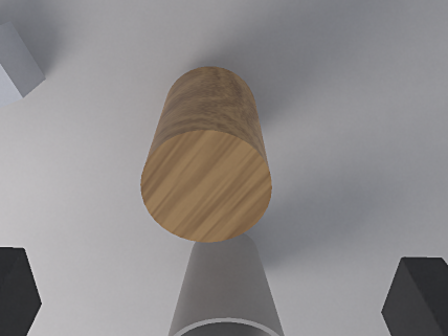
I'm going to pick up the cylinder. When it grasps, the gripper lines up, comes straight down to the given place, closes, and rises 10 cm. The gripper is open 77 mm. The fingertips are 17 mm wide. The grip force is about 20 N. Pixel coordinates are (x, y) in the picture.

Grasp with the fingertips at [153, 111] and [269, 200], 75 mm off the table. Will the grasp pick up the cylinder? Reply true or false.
true
